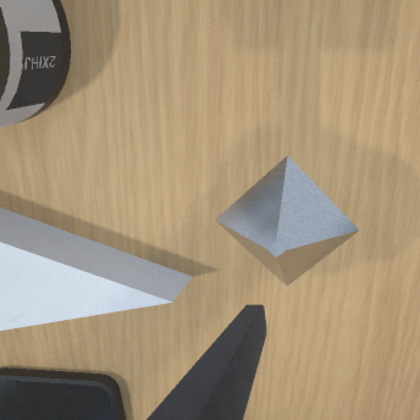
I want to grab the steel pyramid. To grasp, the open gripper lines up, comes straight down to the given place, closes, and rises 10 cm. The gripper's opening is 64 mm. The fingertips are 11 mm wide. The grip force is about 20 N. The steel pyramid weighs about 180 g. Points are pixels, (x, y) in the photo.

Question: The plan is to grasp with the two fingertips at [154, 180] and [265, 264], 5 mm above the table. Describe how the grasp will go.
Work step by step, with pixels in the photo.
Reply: Way in: a finger hits the steel pyramid at [277, 269].
Answer: A finger hits the steel pyramid on the way in.
